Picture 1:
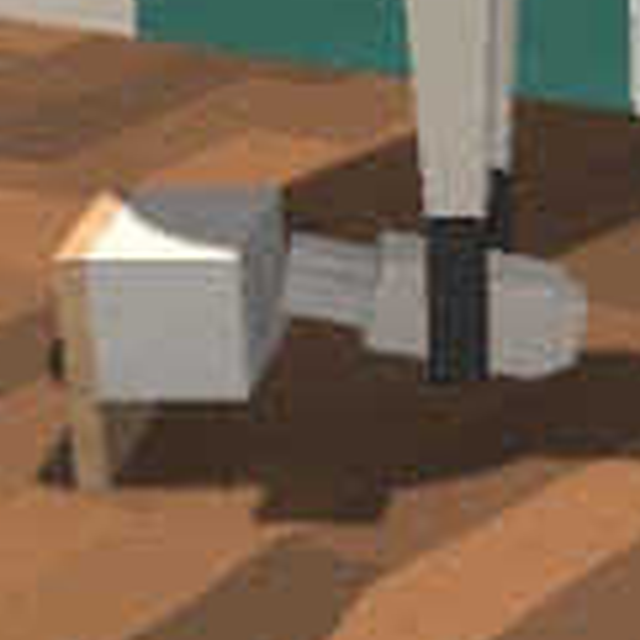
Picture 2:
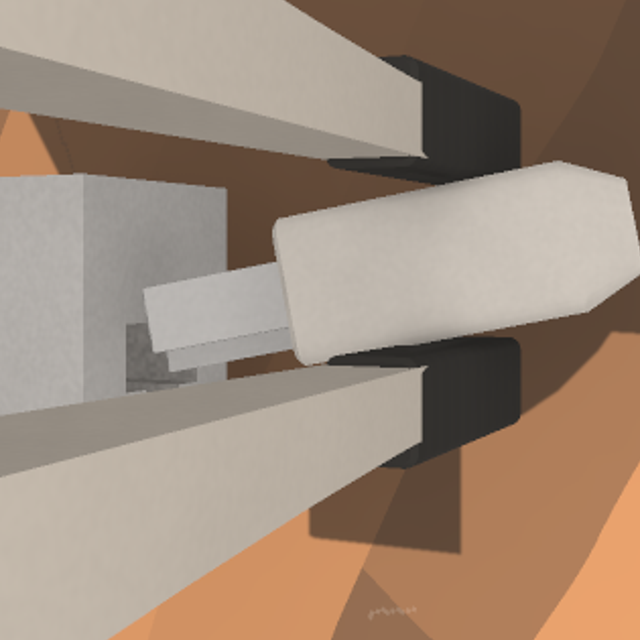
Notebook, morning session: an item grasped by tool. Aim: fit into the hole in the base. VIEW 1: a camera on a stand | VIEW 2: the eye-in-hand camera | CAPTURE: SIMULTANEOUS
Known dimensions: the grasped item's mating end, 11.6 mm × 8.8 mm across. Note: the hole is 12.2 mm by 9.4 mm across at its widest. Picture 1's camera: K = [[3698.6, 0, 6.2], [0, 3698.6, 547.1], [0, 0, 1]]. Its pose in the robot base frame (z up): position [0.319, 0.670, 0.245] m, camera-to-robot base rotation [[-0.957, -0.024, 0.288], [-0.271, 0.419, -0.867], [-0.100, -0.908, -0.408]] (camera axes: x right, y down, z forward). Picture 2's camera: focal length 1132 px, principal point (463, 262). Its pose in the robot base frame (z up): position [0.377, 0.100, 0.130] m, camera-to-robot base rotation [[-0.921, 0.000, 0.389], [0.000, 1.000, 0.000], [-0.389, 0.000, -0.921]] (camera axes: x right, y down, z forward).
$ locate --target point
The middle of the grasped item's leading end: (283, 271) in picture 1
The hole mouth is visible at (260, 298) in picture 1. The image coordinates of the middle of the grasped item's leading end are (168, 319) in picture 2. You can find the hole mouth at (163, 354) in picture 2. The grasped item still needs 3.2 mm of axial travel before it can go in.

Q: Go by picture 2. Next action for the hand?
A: Tilt the item's rear end 12 degrees toward the bottom of the picture and 15 degrees to the near side, pivoting on its leading end. Shift the item 3.7 mm toward the bottom of the picture and 3.6 mm to the far side. Then push it straight in.
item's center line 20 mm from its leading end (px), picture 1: (401, 293)
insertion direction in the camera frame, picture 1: [-0.96, -0.02, 0.29]
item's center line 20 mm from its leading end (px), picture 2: (349, 283)
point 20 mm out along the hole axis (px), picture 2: (321, 360)
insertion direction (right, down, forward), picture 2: [-0.92, 0.00, 0.39]
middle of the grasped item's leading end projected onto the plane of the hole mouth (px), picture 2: (143, 319)
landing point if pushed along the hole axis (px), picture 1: (264, 271)
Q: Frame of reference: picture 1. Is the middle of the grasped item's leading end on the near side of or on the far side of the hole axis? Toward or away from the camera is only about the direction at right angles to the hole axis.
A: far side
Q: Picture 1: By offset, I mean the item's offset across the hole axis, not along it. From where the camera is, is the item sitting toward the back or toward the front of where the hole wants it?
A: back
